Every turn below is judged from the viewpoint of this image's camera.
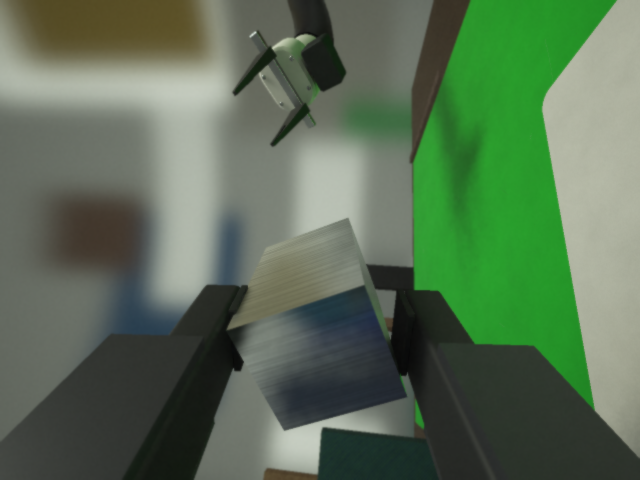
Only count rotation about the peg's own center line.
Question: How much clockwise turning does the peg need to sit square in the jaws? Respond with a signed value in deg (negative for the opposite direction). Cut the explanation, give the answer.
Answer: 22
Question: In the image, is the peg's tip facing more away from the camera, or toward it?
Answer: away
